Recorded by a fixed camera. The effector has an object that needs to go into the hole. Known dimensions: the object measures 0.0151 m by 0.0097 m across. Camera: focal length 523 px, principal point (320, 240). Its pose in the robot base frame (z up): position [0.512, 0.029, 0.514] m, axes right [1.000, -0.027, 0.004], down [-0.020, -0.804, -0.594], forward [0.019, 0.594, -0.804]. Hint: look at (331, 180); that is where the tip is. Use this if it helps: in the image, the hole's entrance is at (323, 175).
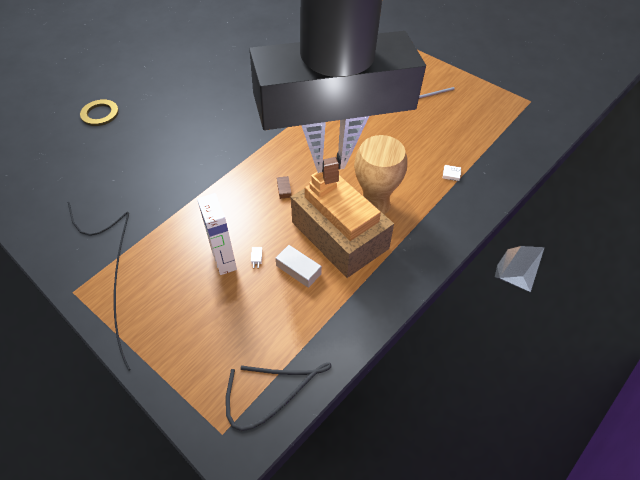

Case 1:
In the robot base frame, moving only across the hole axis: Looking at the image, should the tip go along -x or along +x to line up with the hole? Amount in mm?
-x, 7.8 mm
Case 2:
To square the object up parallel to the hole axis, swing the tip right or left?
Left
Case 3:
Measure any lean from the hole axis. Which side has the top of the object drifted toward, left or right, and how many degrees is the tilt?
Left, 3.8°
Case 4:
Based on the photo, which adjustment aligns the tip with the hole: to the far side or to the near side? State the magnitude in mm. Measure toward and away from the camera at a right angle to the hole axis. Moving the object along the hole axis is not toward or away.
Far side, 9.3 mm
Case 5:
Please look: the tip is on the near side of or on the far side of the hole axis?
Near side
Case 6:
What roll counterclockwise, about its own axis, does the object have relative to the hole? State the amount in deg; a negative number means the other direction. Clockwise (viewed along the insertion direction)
-25.0
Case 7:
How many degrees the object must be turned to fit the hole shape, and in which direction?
25.0° counterclockwise
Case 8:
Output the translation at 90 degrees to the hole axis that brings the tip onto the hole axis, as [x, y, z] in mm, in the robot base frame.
[-7.8, 9.7, 0.0]
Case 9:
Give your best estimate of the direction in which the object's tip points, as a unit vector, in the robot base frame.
[0.07, 0.02, -1.00]
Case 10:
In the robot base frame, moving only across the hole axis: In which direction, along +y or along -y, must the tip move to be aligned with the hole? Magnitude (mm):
+y, 9.7 mm
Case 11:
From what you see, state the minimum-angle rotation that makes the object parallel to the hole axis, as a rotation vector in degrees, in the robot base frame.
[-1, 4, 0]
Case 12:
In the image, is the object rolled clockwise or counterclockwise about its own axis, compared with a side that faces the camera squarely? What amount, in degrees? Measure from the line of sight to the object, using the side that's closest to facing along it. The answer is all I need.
Counterclockwise, 11.6°
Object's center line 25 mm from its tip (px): (330, 163)
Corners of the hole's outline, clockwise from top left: (314, 175), (326, 168), (332, 174), (320, 181)
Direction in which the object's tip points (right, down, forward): [0.06, 0.57, 0.82]
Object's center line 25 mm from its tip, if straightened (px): (331, 163)
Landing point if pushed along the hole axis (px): (331, 181)
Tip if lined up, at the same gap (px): (323, 173)
